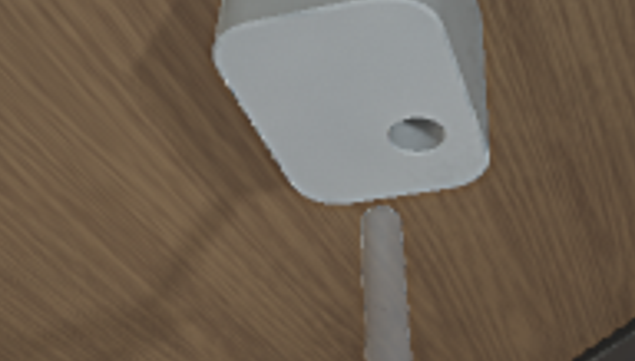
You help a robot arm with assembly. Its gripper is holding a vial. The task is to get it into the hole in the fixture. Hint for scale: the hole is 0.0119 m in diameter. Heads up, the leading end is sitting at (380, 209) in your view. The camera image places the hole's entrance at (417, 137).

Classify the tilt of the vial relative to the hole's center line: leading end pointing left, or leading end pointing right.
Left
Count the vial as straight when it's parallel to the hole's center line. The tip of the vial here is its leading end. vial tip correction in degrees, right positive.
3.7
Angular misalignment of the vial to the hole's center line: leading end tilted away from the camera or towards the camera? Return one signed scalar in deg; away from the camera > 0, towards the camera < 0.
-0.1
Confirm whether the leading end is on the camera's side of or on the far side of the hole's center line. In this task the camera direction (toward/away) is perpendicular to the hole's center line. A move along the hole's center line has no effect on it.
Far side
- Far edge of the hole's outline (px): (416, 153)
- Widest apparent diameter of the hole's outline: 56 px
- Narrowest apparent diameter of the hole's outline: 34 px
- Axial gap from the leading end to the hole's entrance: 14 mm
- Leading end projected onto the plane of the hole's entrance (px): (381, 152)
